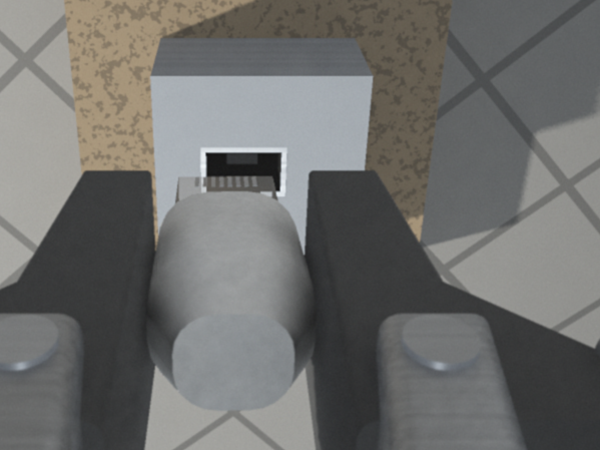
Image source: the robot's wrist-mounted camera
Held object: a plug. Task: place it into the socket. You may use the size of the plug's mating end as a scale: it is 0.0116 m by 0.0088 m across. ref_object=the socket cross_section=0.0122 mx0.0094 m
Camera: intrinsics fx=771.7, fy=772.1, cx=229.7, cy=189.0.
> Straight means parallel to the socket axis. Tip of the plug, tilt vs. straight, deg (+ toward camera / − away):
-9°
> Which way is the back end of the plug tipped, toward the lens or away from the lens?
Toward the lens
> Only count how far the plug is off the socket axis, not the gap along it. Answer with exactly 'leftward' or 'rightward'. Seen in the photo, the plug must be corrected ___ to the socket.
rightward
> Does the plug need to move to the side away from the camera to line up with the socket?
Yes
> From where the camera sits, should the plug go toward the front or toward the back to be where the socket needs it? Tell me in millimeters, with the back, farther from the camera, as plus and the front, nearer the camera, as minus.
+9.5 mm
